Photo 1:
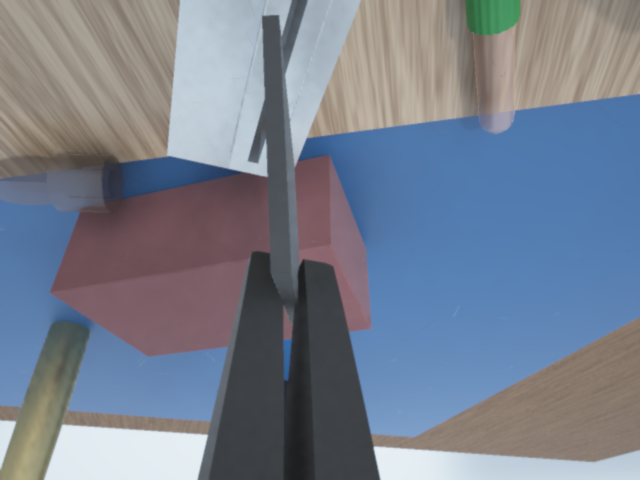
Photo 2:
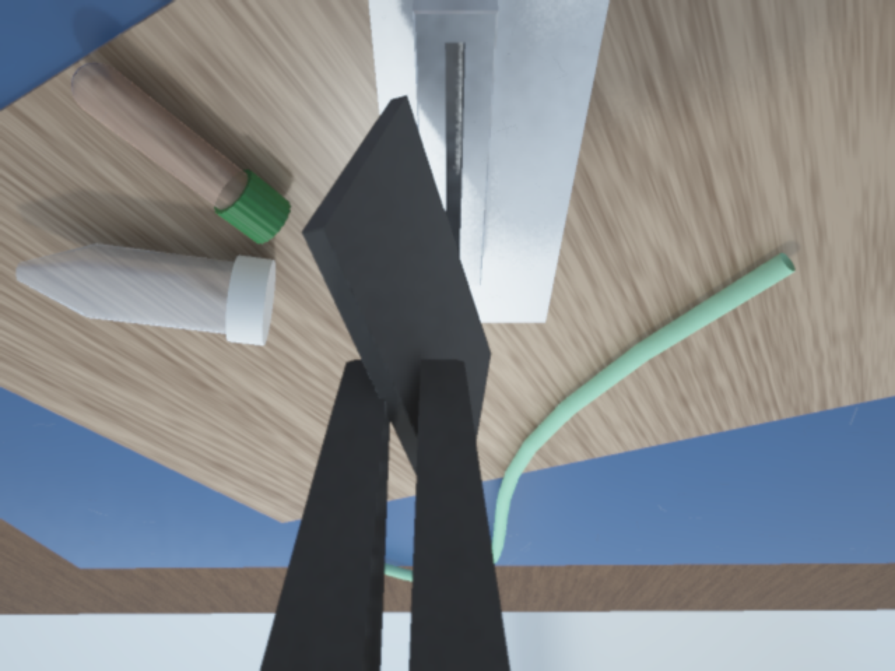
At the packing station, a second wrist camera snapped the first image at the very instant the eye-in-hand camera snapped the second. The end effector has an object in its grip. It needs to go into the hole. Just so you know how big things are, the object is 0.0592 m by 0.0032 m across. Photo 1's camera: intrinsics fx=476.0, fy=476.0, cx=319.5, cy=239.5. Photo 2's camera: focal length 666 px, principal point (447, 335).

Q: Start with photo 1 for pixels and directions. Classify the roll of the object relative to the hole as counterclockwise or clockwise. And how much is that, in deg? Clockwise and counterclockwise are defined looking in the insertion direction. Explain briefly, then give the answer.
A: Across its leading end, its midline runs from (275, 106) to (288, 105)
Matched to the hole, that would run from (275, 105) to (288, 107)
So it's rolled about 18° counterclockwise
Answer: 18° counterclockwise
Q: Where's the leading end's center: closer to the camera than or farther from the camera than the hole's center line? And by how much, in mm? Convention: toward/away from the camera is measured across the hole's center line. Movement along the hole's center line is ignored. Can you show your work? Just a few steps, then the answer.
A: Photo 1: leading end at (281, 106), hole at (274, 86)
Photo 2: leading end at (447, 240), hole at (453, 177)
Let g be the gap along the axis, d the offset away from photo 1's camera, and s the offset to the right in photo 1
s ≈ 2.2 mm
In photo 1 it looks 4.4 mm out along the axis: 0.6 g + 0.8 d - 0.01 s = 4.4
In photo 2 it looks 12.3 mm out along the axis: 0.66 g - 0.74 d + 0.12 s = 12.3
Solving: g = 13.3 mm, d = -4.4 mm
Answer: 4.4 mm closer
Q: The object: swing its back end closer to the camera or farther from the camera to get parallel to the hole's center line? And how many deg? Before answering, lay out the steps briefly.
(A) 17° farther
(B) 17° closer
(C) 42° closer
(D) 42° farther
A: Leading end at (281, 106)
30 mm back along its center line: (287, 223)
If it were straight, that would be at (275, 201)
The difference has a component of 26.4 px farther from the camera
At about 2.93 px/mm, that's 26.4 / 2.93 = 9.0 mm
Its back end leans asin(9.0 / 30) = 17° that way, so its leading end points closer to the camera
Answer: B
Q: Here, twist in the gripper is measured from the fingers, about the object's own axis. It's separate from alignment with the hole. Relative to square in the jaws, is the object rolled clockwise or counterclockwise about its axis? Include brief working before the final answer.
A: Across its leading end, its midline runs from (275, 106) to (288, 105)
Square in the fingers, that would run from (275, 105) to (288, 107)
So it's rolled about 17° counterclockwise
Answer: counterclockwise
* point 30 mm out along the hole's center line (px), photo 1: (267, 168)
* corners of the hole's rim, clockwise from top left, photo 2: (445, 42), (465, 42), (460, 272), (445, 272)
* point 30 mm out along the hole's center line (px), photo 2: (454, 290)
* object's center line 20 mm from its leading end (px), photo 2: (429, 296)
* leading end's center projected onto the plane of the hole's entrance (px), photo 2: (447, 195)
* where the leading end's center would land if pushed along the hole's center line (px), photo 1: (284, 72)
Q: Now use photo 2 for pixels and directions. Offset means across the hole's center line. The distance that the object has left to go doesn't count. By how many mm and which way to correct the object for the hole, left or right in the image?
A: 1.4 mm right
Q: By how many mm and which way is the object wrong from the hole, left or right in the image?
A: 1.4 mm left
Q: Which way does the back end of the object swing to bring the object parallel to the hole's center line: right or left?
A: right
